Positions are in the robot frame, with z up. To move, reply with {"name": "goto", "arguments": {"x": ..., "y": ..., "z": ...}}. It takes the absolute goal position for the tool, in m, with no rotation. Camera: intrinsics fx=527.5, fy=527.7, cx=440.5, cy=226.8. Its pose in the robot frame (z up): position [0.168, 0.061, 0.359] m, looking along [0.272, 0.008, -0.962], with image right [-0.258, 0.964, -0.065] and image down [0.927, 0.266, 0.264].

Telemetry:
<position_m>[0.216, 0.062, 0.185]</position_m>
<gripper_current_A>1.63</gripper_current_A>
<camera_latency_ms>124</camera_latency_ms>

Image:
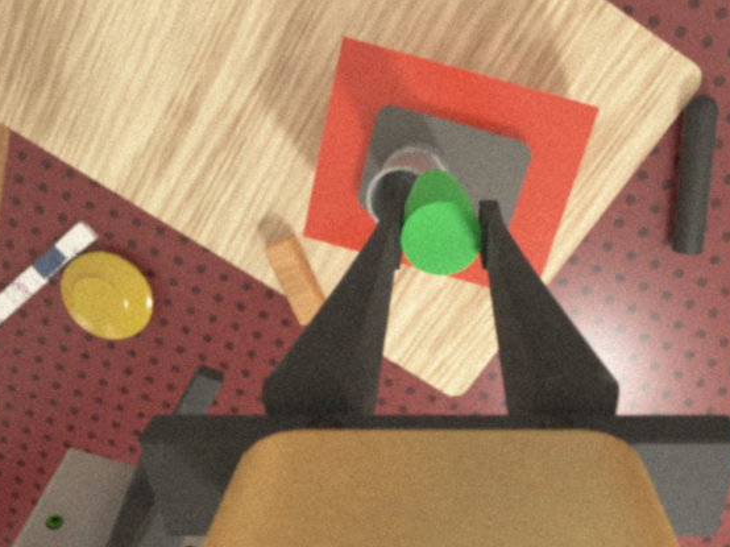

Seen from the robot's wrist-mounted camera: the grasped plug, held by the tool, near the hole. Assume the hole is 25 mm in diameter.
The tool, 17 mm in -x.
{"name": "goto", "arguments": {"x": 0.199, "y": 0.062, "z": 0.185}}
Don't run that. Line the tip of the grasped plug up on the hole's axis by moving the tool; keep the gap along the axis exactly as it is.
{"name": "goto", "arguments": {"x": 0.224, "y": 0.049, "z": 0.185}}
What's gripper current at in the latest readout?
1.63 A
